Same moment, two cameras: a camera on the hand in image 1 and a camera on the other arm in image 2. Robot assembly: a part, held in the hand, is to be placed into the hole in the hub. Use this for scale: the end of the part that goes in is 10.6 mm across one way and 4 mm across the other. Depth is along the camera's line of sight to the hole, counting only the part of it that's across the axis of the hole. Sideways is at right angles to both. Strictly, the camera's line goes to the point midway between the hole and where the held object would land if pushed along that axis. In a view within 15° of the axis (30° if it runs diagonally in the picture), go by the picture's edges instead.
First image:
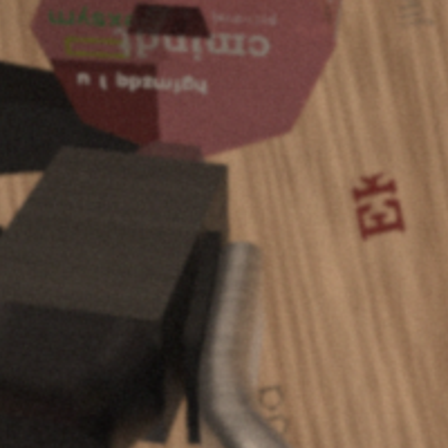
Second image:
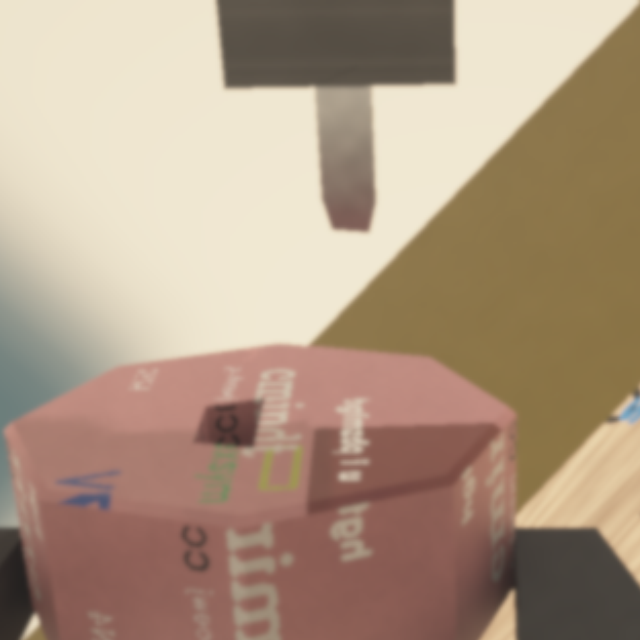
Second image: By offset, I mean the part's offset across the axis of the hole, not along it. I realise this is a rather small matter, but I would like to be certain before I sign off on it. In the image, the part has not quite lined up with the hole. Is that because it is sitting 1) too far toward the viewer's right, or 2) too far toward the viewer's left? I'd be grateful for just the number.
1
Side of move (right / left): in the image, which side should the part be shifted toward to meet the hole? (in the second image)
Left
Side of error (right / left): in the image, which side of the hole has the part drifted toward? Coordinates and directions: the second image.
Right
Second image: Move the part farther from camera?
No
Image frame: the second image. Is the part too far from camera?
Yes
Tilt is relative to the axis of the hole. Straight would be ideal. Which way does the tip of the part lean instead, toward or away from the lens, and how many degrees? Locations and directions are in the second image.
Away from the lens, 5°
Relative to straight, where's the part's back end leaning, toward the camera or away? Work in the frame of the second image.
It's leaning toward the camera.
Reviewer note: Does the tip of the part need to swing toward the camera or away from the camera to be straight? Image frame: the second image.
The tip needs to swing 5° toward the camera.
